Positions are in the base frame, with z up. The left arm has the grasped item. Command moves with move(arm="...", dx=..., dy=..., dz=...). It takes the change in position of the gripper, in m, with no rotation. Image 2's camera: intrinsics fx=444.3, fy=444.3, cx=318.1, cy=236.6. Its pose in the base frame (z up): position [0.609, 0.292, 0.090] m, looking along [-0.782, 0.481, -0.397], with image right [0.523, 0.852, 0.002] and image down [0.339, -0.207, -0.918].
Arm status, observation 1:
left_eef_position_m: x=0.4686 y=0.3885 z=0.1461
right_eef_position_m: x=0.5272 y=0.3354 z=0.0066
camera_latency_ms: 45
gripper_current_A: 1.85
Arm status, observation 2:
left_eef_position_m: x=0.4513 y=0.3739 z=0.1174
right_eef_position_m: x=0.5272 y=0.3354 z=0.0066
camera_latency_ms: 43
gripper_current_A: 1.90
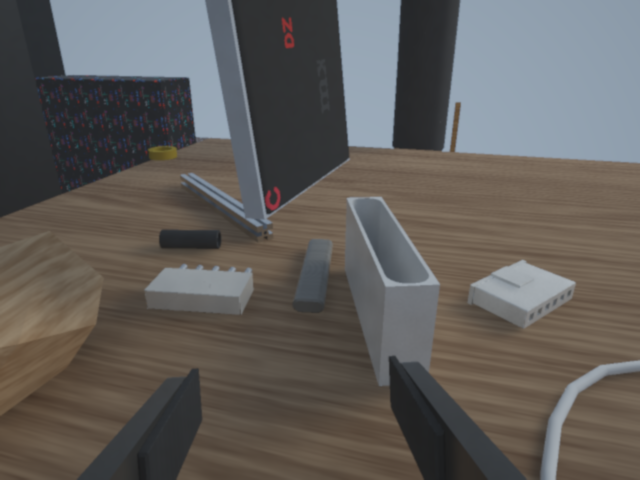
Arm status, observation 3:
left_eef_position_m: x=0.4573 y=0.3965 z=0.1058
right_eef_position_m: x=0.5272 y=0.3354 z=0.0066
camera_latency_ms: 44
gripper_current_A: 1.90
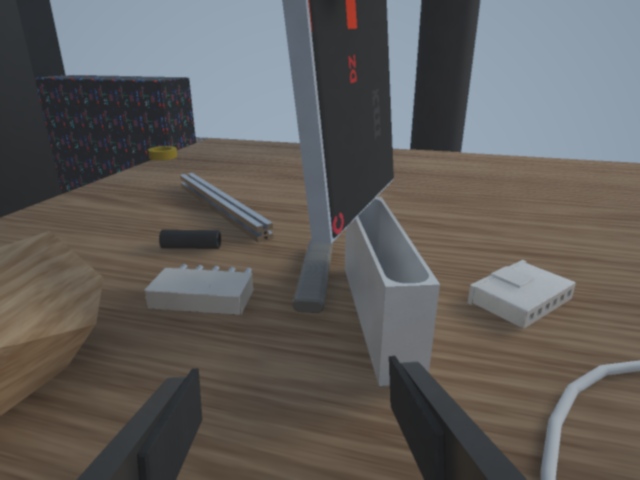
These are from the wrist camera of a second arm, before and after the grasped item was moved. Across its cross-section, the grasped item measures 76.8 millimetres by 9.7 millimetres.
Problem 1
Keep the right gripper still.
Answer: move(arm="right", dx=0.0000, dy=0.0000, dz=0.0000)
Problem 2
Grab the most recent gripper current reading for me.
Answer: 1.90 A
